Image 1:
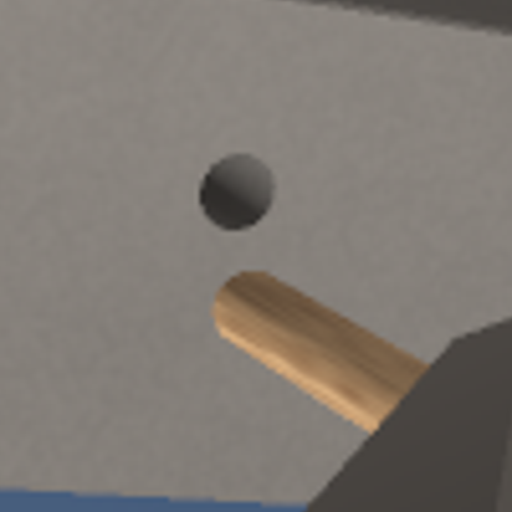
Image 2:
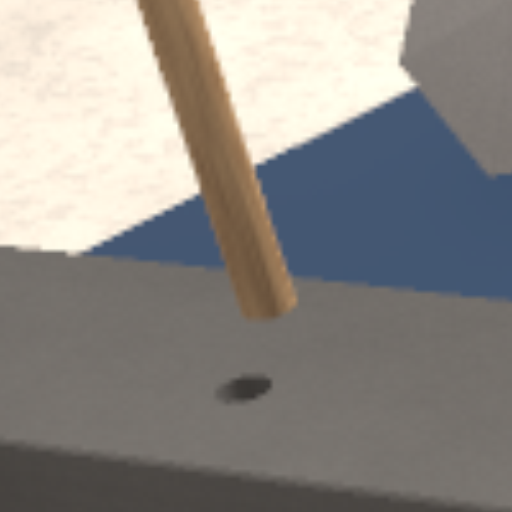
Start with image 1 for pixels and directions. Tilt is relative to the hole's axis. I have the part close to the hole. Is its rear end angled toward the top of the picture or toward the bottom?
Top
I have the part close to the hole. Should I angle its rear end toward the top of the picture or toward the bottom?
Bottom
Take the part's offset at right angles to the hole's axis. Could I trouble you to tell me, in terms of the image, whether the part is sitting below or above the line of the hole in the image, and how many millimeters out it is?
Below, 5.9 mm
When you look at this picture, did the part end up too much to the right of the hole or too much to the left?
left
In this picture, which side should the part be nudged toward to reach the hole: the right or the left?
It should be nudged toward the right.
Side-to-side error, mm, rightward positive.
-1.2 mm
